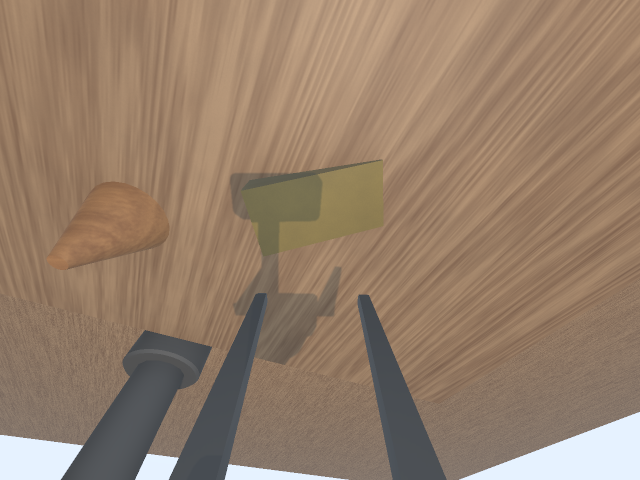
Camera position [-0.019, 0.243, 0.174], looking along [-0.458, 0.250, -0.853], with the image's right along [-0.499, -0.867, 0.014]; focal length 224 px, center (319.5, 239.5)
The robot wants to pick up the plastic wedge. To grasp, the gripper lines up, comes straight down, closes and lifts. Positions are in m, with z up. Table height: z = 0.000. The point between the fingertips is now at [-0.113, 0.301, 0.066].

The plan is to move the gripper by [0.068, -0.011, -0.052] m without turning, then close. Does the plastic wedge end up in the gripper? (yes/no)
no

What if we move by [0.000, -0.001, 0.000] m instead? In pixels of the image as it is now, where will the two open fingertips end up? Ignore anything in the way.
[268, 296] and [359, 297]

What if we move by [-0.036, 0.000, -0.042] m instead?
[299, 287] and [367, 288]
